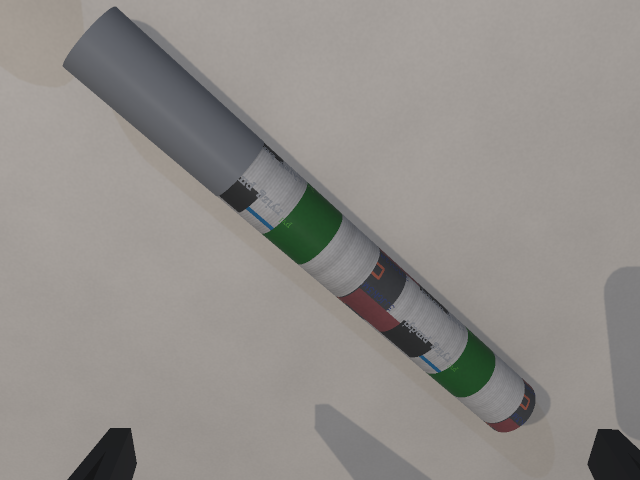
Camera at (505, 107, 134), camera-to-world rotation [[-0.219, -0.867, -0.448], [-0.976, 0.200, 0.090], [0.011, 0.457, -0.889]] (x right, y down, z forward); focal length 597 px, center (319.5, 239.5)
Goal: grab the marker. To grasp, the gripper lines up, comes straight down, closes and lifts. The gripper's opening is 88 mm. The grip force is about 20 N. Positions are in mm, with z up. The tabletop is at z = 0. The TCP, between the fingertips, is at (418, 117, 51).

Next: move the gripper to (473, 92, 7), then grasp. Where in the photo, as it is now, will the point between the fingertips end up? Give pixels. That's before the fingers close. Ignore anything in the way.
(415, 84)

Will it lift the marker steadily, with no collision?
No.
